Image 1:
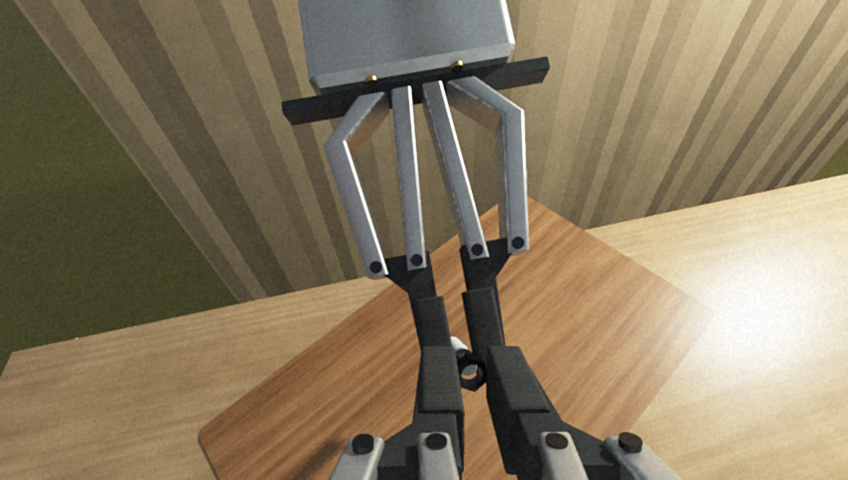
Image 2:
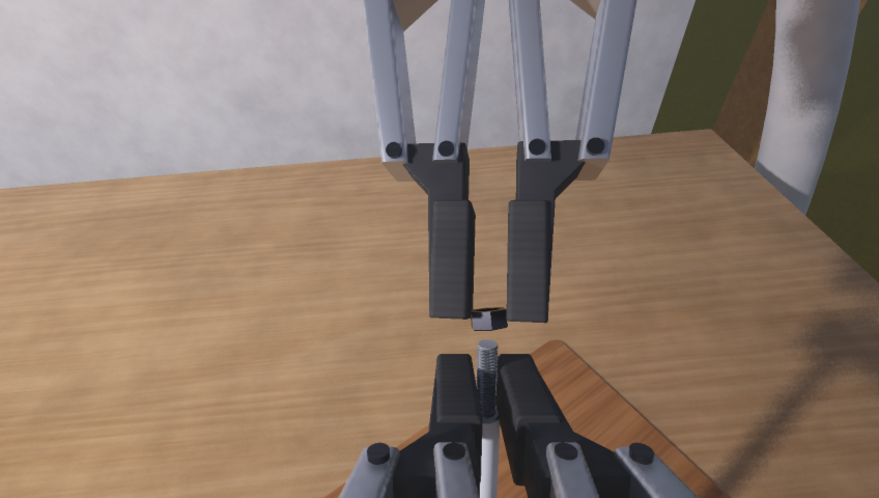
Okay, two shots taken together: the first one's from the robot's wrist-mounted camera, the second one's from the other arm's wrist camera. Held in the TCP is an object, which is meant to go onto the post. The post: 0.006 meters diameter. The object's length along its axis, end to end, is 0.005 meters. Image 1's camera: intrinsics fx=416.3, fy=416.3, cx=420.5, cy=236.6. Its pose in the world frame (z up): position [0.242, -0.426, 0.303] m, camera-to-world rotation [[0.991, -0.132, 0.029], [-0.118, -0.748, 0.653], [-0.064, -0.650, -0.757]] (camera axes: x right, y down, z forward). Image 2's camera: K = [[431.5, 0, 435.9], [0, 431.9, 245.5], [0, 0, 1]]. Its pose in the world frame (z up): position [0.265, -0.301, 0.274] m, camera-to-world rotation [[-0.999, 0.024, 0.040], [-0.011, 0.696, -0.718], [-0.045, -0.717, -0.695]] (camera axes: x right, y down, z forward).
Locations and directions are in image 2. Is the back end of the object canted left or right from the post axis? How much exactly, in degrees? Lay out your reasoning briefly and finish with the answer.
Leading end at (489, 327)
10 mm back along its center line: (486, 292)
If it were straight, that would be at (490, 294)
The difference has a component of 4.5 px left
At about 3.61 px/mm, that's 4.5 / 3.61 = 1.2 mm
Its back end leans asin(1.2 / 10) = 7° that way, so its leading end points right
Final answer: Left, 7°

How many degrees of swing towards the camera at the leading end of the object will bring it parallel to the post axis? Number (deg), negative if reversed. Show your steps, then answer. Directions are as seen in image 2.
If it were straight, the object would be seen about 65° from end-on
It's seen about 81° from end-on
Its back end leans 81 - 65 = 16° farther from the camera, so its leading end points closer to the camera
Final answer: -16
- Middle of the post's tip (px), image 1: (468, 366)
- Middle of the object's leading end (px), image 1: (468, 369)
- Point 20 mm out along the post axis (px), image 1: (473, 375)
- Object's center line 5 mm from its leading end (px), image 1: (472, 375)
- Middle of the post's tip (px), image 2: (487, 343)
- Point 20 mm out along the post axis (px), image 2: (489, 276)
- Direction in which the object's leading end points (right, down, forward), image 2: [0.09, 1.00, -0.04]
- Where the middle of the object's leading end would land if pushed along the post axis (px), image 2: (488, 343)
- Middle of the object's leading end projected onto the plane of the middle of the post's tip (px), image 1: (467, 367)

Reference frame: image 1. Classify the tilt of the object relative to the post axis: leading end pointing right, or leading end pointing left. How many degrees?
Left, 8°
